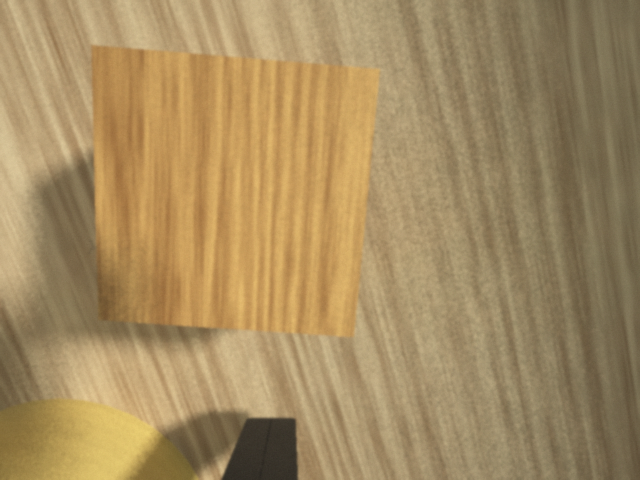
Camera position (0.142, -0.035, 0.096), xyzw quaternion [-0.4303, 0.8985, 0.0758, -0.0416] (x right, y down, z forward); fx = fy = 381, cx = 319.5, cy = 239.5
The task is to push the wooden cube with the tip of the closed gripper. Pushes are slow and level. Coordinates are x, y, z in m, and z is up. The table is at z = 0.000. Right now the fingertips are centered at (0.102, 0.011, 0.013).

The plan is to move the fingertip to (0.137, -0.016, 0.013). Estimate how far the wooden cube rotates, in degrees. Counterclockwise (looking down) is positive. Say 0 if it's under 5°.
0

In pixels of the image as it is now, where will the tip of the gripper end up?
(262, 244)

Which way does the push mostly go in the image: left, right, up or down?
up

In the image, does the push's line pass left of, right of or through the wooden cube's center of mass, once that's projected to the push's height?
Through it

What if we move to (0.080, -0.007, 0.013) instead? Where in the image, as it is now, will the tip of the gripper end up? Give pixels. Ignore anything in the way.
(384, 447)
